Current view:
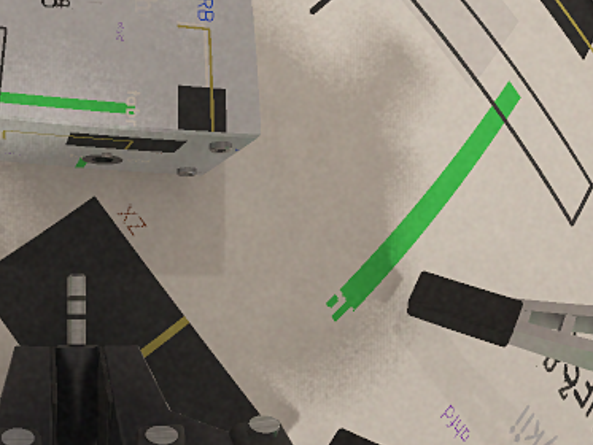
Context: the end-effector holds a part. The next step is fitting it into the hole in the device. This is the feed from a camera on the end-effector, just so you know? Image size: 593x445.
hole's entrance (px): x=102, y=159
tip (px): x=76, y=274
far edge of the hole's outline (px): x=102, y=162
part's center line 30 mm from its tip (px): x=75, y=427
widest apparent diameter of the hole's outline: 22 px
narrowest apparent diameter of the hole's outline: 5 px

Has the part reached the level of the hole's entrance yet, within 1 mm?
no
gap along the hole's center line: 23 mm
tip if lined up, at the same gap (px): x=96, y=275
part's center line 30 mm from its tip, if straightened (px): x=65, y=426
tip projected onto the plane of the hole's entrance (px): x=84, y=161

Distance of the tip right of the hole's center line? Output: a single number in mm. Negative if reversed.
-4

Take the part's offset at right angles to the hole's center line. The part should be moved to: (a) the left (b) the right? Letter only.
b

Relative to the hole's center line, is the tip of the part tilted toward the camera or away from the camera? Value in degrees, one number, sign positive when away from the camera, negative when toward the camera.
1

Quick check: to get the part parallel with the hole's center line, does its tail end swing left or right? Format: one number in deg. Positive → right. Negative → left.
-4
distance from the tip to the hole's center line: 4 mm
